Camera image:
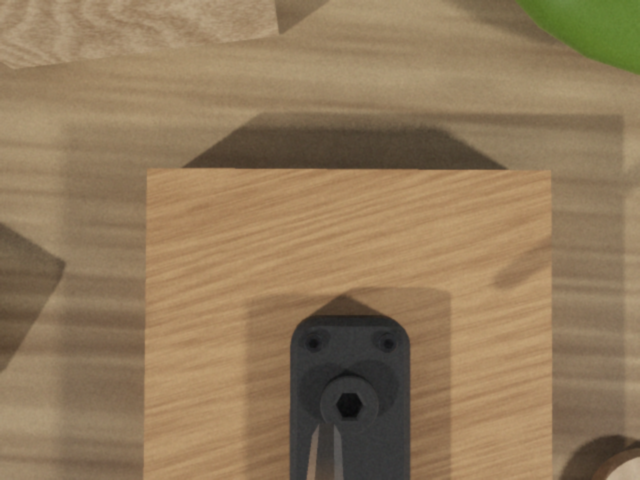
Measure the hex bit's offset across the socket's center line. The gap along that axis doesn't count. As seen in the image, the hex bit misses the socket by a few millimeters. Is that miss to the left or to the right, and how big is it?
To the left, 5 mm
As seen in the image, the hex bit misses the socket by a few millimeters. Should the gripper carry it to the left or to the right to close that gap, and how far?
To the right, 5 mm
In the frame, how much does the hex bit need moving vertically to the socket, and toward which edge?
2 mm, toward the top edge
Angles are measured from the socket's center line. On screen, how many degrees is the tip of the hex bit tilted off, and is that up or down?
2°, down
